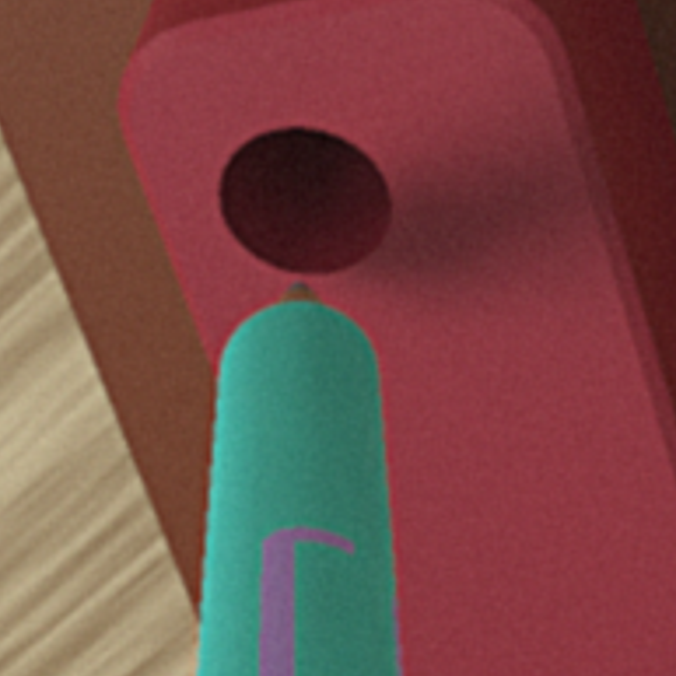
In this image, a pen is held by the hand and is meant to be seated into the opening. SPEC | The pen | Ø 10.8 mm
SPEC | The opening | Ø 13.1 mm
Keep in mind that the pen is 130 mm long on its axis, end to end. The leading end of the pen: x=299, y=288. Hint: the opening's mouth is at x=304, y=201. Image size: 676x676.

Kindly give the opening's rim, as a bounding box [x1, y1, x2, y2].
[218, 126, 391, 275]
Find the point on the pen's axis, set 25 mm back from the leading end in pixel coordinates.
x=299, y=404
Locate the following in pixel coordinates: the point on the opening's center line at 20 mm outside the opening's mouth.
x=261, y=357
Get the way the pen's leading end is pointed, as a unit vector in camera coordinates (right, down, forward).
[0.00, -0.24, 0.97]
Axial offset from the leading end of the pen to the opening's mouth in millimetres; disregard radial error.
3 mm
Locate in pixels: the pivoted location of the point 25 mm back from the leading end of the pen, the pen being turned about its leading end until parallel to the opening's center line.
x=243, y=496
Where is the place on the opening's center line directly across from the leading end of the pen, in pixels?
x=298, y=224
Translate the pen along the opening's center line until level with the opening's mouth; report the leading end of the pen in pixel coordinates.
x=305, y=265
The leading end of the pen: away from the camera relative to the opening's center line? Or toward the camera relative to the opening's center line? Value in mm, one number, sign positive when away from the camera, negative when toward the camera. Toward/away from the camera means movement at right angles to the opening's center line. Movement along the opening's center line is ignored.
6
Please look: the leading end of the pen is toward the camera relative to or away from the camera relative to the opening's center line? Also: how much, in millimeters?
Away, 6 mm
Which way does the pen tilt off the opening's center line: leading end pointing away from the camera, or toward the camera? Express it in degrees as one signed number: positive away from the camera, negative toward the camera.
18
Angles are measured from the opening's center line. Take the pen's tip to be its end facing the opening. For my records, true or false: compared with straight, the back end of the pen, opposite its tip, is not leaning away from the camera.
True
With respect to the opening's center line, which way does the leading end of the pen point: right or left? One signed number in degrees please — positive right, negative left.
-5
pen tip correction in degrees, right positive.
5
